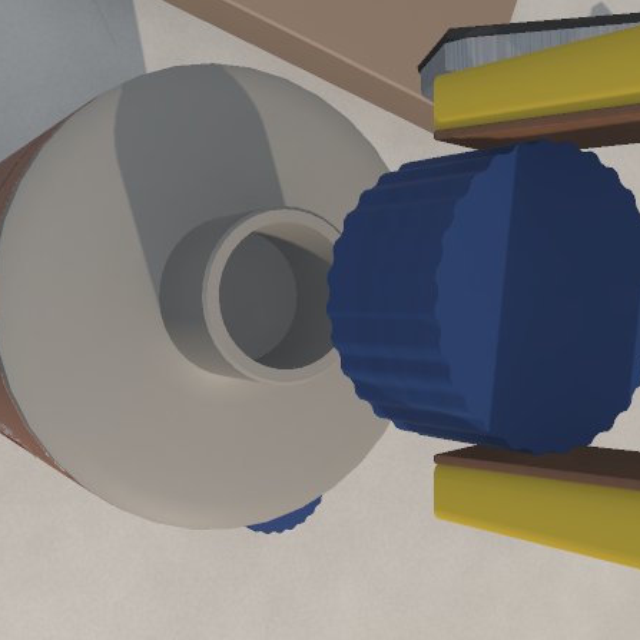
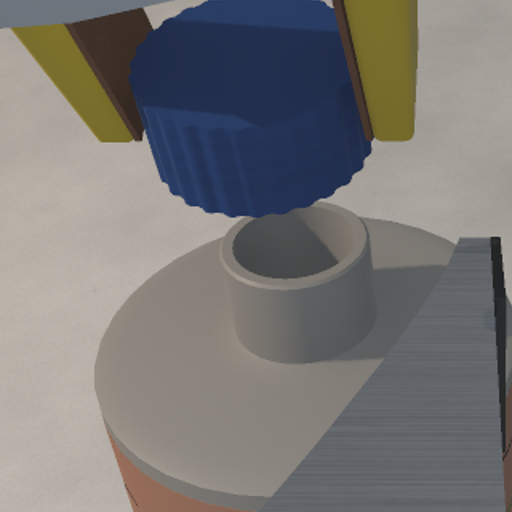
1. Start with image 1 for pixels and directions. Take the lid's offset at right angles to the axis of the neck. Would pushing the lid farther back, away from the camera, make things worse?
Yes
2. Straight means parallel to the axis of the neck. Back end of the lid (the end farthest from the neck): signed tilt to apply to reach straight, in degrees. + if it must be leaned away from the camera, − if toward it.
-9°
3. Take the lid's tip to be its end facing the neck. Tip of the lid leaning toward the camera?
Yes
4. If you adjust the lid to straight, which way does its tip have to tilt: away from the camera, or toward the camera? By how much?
Away from the camera, 9 degrees
